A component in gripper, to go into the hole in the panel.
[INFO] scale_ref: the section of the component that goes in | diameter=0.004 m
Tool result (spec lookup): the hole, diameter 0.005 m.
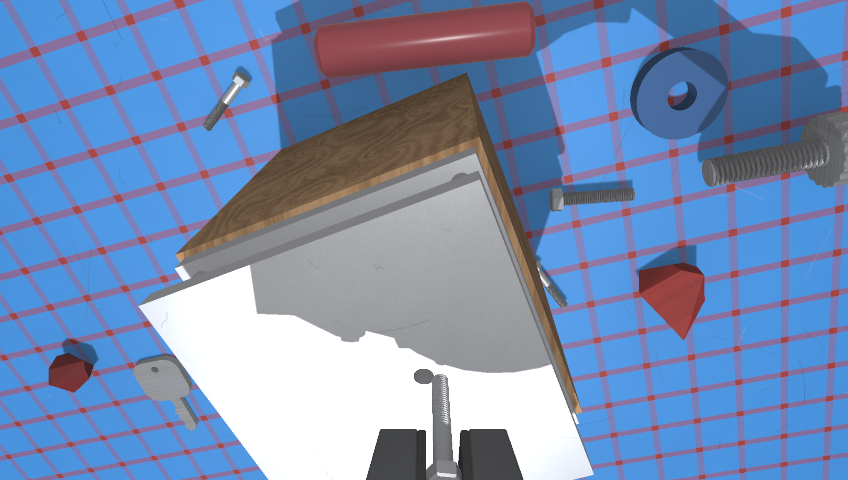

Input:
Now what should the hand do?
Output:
Tilt the component's back end 2° left, pivoting on its leading end. Shift the component 0.38 cm left and 0.32 cm to the far side. Then slide it straight in.
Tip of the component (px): (439, 380)
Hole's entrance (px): (423, 376)
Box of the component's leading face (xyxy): [431, 373, 448, 386]
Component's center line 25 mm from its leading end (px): (443, 469)
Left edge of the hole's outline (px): (413, 376)
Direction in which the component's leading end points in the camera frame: [0.00, -0.43, 0.90]
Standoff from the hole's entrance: 0.47 cm
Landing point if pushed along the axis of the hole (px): (440, 366)
